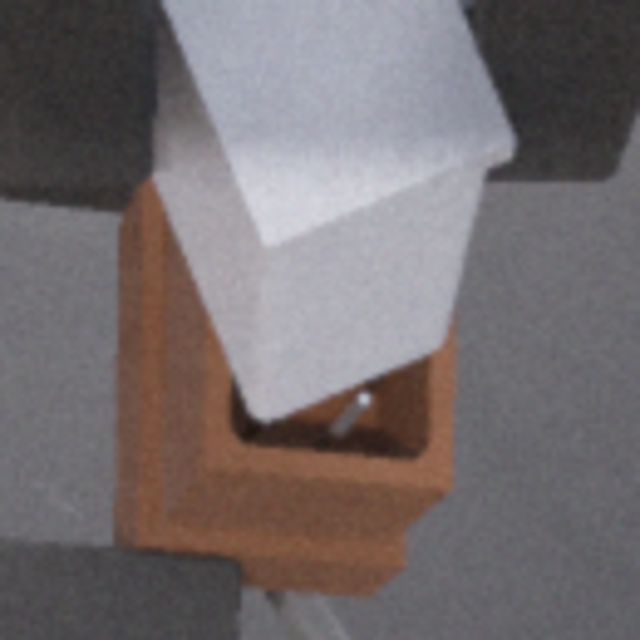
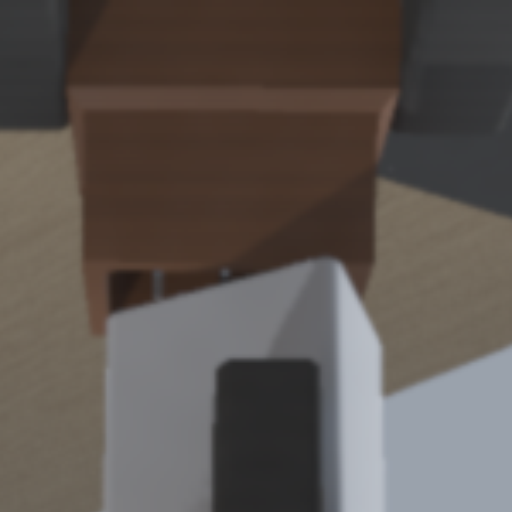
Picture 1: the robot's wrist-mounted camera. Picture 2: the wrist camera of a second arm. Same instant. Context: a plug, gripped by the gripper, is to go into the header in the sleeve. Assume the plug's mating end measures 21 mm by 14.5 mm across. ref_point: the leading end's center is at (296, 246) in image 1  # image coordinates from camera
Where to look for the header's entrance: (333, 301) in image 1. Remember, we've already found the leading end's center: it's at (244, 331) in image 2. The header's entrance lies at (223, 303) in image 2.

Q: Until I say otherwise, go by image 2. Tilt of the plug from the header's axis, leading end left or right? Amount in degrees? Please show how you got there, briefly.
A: Leading end at (244, 331)
10 mm back along its center line: (245, 433)
If it were straight, that would be at (242, 445)
The difference has a component of 2.7 px right
At about 11.49 px/mm, that's 2.7 / 11.49 = 0.2 mm
Its rear end leans asin(0.2 / 10) = 1° that way, so its leading end points left
=> left, 1°
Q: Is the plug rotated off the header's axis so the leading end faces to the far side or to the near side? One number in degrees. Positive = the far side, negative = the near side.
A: 15
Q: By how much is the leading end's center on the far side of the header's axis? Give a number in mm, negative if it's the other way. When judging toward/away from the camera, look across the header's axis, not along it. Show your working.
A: Image 2: leading end at (244, 331), header at (223, 303)
Image 1: leading end at (296, 246), header at (333, 301)
Let g be the gap along the axis, d the offset away from image 2's camera, and s the offset to the right in image 2
s ≈ 2.0 mm
In image 2 it looks 2.3 mm out along the axis: 0.94 g + 0.34 d = 2.3
In image 1 it looks -4.3 mm across the axis (right is positive): 0.78 d - 0.62 s = -4.3
Solving: g = 3.9 mm, d = -3.9 mm
=> -3.9
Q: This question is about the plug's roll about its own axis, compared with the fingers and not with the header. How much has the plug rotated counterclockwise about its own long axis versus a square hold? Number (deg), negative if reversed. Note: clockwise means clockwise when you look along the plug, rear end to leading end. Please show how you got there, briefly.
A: Across its leading end, its midline runs from (135, 359) to (360, 302)
Square in the fingers, that would run from (125, 331) to (364, 331)
So it's rolled about 23° counterclockwise
=> 23
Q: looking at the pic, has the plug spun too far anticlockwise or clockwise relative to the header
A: anticlockwise
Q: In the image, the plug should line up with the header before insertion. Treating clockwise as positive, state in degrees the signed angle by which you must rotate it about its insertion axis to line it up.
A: +23°
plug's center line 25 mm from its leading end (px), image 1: (310, 52)
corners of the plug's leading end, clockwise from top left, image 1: (140, 148), (335, 63), (452, 344), (256, 428)
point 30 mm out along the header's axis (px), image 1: (492, 96)
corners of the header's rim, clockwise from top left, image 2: (102, 269), (351, 272), (332, 333), (108, 330)
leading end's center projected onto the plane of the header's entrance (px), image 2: (246, 286)
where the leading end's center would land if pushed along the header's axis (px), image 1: (279, 269)
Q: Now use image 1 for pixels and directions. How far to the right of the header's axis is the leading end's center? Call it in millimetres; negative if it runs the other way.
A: -3.9
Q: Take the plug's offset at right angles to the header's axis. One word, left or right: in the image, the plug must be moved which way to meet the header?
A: right
